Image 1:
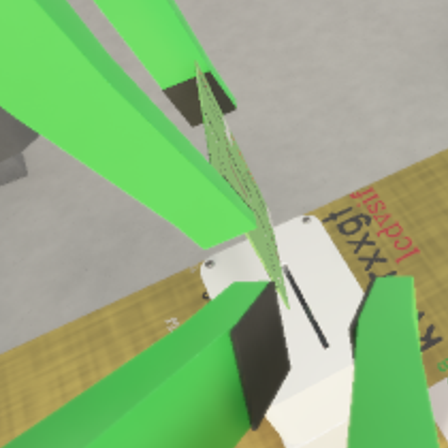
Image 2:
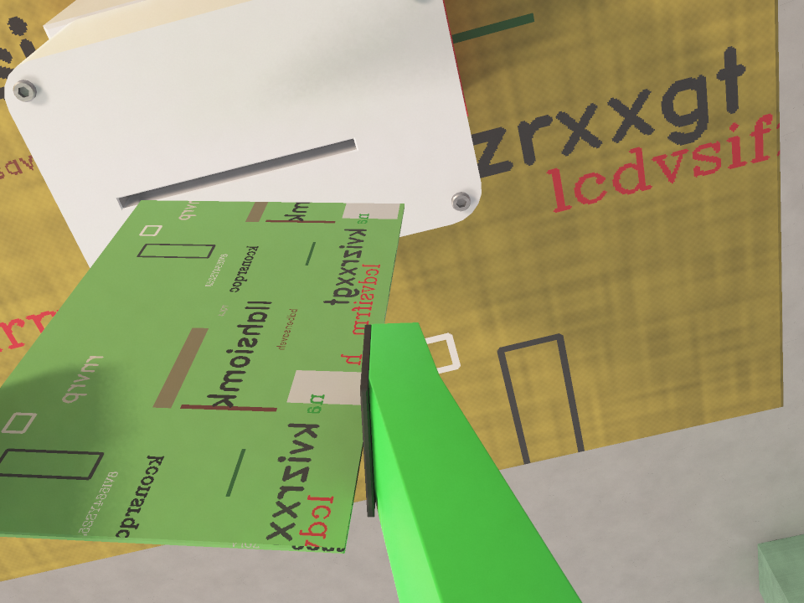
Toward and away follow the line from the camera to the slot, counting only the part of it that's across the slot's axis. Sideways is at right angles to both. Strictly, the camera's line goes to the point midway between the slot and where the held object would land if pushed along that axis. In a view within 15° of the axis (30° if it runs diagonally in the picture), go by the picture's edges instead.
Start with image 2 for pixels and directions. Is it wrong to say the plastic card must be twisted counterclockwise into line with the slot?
No
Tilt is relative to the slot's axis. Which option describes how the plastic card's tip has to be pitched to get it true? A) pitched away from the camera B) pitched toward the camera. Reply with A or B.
A
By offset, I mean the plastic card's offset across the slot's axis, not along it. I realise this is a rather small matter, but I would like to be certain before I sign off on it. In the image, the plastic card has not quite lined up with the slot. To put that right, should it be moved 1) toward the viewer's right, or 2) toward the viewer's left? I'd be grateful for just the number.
2
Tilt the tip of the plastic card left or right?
Left
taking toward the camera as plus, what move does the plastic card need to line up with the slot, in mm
-5.9 mm
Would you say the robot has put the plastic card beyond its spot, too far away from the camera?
No
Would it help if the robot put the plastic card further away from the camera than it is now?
Yes
